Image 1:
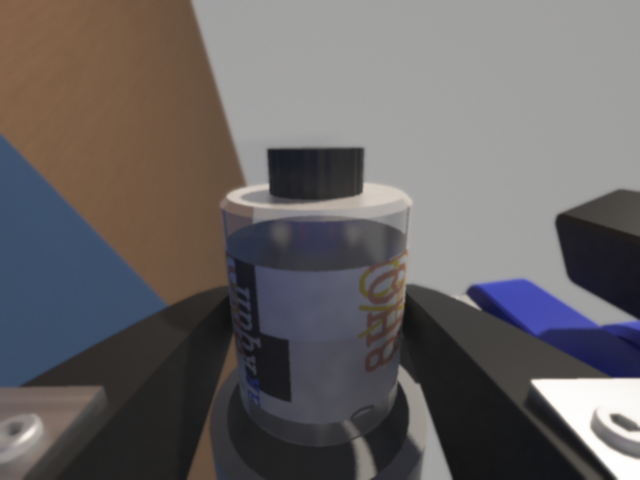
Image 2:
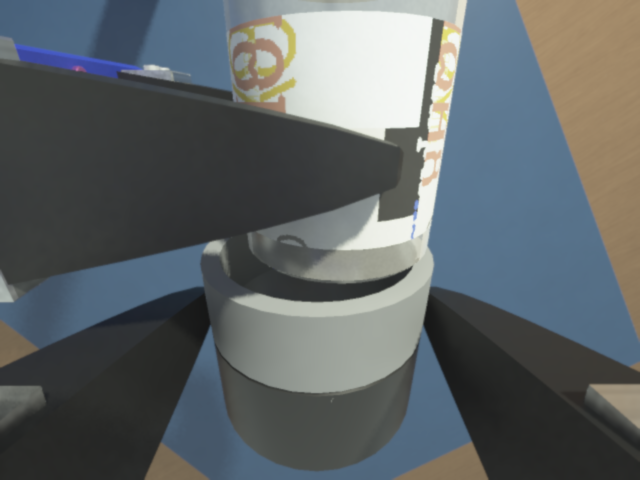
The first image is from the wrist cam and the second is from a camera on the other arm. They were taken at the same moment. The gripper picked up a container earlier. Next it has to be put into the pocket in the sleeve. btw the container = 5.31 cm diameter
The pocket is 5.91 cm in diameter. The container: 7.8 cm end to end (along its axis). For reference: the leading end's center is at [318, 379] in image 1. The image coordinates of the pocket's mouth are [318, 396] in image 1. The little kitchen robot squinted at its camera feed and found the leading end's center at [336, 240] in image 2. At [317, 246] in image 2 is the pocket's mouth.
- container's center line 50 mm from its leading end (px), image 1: [316, 244]
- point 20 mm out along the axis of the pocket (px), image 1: [317, 346]
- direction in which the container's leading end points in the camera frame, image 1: [0.01, 0.95, 0.31]
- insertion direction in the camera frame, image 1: [0.01, 0.95, 0.30]
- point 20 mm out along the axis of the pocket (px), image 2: [317, 183]
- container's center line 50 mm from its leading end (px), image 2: [341, 53]
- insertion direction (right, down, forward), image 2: [-0.01, 0.91, 0.41]
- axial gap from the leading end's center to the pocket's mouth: 2.0 mm
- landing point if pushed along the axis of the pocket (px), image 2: [336, 246]
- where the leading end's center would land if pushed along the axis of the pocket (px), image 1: [318, 383]
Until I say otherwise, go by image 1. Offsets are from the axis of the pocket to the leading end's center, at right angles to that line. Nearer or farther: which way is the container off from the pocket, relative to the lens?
Farther
